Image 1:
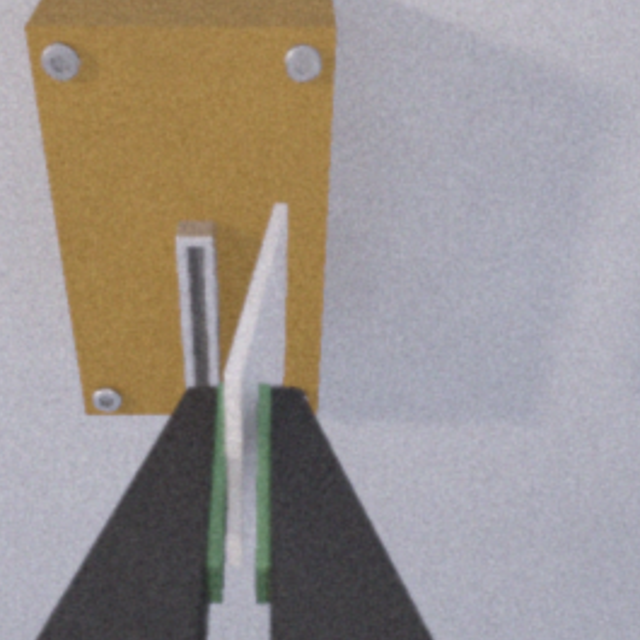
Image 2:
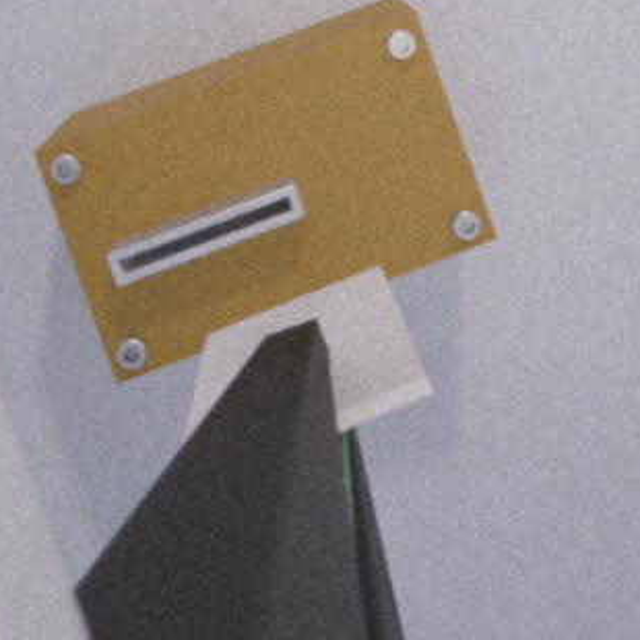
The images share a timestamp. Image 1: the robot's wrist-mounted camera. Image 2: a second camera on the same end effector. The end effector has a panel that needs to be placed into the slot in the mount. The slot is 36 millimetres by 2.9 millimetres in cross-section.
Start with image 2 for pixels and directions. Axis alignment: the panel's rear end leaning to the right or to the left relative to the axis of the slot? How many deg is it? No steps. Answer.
1° left
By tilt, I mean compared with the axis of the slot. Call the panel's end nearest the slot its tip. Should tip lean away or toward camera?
toward
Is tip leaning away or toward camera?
away
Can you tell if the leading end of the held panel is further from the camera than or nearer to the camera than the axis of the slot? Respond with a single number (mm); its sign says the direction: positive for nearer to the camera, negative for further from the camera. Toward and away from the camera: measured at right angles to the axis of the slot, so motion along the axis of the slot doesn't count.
-8.6
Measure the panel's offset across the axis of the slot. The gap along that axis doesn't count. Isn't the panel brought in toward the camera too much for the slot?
No
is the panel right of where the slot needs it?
yes
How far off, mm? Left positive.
-18.8 mm
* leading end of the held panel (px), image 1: (279, 292)
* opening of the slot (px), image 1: (199, 327)
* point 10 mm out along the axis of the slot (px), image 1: (196, 359)
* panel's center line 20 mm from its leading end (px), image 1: (264, 355)
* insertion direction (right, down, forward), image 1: [0.00, -0.63, 0.78]
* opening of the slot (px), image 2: (205, 236)
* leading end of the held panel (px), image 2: (296, 304)
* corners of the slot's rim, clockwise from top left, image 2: (118, 262), (287, 198), (292, 211), (122, 275)
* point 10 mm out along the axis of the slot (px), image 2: (200, 258)
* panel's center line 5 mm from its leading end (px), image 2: (297, 314)
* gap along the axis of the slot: 7.8 mm
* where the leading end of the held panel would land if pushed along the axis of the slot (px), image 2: (295, 285)
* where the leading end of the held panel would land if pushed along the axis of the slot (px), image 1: (279, 269)
